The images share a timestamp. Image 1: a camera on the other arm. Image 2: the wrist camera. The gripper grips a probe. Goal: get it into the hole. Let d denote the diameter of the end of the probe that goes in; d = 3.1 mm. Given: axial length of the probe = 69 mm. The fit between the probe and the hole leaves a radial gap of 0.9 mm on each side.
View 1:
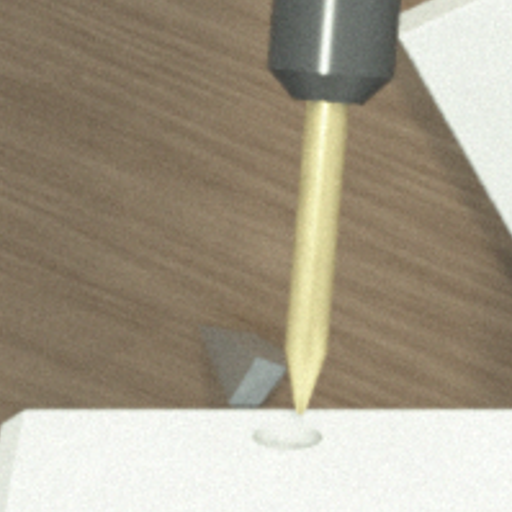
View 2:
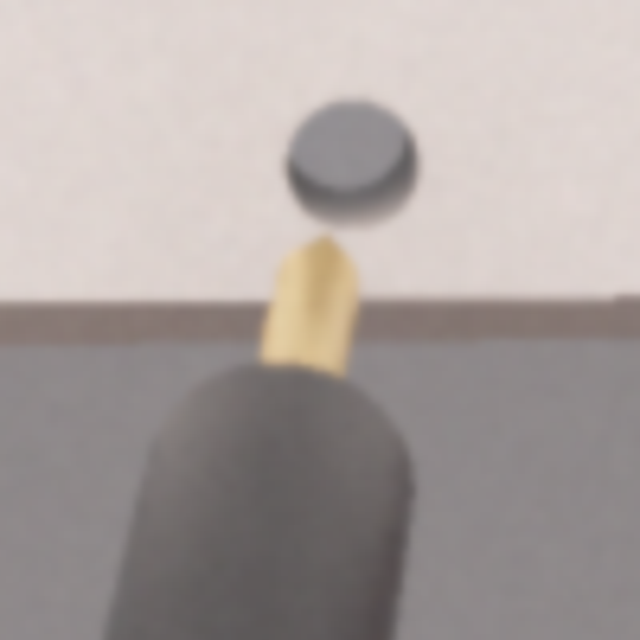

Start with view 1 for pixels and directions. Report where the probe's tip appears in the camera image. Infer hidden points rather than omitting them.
(300, 414)

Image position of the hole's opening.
(287, 436)

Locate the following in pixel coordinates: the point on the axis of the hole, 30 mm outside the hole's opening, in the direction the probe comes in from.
(292, 15)

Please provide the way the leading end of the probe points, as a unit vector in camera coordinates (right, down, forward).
[-0.08, 0.99, 0.15]

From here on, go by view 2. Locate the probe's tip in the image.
(326, 239)

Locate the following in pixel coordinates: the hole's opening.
(352, 165)

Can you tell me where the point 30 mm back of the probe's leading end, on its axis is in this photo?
(266, 555)

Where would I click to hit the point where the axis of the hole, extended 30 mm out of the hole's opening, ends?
(370, 258)

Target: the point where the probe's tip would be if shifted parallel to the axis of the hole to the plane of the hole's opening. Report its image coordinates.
(326, 237)

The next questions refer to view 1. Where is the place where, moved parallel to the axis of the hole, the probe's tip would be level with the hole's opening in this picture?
(299, 422)

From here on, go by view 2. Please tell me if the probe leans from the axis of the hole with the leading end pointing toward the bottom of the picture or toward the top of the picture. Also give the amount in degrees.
Up, 14°

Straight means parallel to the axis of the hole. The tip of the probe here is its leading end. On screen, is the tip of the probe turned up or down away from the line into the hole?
up

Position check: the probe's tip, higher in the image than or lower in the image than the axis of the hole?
Lower

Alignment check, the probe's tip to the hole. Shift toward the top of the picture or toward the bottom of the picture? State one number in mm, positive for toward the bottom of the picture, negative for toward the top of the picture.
-3

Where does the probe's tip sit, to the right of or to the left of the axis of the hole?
Left

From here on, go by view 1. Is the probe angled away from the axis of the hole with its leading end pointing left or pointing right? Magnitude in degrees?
Left, 4°

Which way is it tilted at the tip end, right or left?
left

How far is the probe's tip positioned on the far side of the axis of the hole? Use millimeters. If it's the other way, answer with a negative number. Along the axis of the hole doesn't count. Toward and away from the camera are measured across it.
3
